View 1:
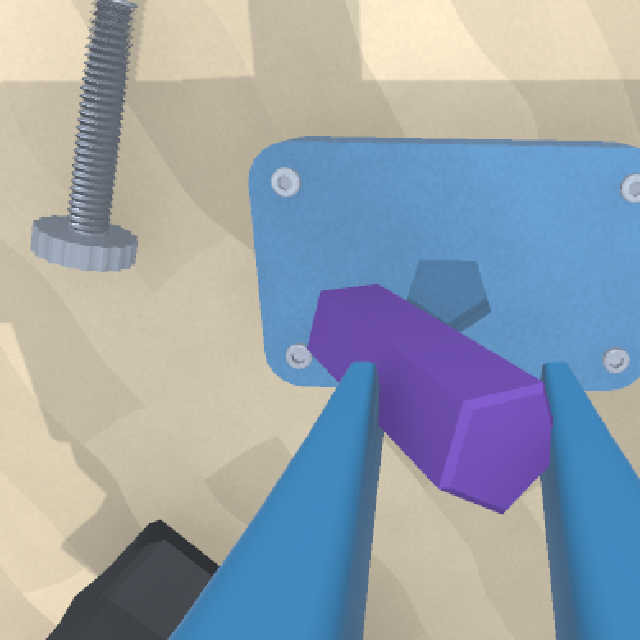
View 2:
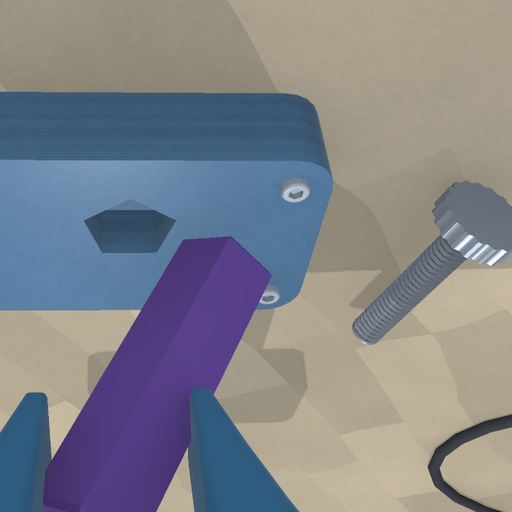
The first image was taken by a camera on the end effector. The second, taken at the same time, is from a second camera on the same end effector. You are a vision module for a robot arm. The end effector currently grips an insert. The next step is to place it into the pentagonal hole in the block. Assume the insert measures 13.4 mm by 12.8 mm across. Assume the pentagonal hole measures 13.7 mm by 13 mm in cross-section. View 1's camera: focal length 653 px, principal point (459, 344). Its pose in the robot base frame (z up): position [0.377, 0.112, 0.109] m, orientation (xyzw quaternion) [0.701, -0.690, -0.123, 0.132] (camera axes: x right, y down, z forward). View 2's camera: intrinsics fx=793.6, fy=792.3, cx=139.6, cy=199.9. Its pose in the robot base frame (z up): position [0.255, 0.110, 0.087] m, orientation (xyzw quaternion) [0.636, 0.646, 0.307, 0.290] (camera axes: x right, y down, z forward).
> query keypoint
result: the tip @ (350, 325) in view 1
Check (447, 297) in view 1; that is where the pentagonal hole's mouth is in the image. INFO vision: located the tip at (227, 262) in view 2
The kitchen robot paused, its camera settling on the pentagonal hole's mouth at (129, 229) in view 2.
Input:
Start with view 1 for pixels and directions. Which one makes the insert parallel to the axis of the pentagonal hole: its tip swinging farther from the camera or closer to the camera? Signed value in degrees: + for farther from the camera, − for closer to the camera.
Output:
-9

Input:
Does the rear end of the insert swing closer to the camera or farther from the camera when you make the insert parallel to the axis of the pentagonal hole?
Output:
farther

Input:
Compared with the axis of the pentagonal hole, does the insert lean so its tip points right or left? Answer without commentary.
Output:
left

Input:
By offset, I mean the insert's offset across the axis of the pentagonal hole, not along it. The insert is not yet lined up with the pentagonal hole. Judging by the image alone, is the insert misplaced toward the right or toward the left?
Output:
Toward the left

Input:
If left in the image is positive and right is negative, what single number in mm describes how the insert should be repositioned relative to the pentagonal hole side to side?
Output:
-13 mm

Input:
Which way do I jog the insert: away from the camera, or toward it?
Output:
toward

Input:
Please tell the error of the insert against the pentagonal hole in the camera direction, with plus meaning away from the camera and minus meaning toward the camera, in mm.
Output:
+5 mm

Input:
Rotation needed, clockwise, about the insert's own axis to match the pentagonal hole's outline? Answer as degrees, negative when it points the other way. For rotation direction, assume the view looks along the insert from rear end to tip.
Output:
+1

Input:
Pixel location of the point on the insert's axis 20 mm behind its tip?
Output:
(408, 372)

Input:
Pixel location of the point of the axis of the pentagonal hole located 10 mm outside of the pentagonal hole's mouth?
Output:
(446, 318)

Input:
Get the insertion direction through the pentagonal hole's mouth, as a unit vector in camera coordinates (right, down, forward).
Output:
[-0.01, -0.35, 0.93]

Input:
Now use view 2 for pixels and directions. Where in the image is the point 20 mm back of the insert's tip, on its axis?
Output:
(165, 377)

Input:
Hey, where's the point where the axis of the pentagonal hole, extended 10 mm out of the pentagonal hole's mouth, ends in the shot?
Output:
(130, 285)

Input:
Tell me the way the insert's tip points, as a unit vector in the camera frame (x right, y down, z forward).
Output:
[0.46, -0.69, 0.57]

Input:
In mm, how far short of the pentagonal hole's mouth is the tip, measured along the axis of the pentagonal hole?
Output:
8 mm

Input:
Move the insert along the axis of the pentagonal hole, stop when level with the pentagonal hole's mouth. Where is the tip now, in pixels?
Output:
(222, 221)

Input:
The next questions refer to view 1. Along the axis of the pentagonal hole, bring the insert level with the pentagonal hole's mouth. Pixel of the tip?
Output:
(357, 309)

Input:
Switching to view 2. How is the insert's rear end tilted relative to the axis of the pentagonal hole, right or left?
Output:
left

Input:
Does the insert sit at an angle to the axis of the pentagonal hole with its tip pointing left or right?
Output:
right
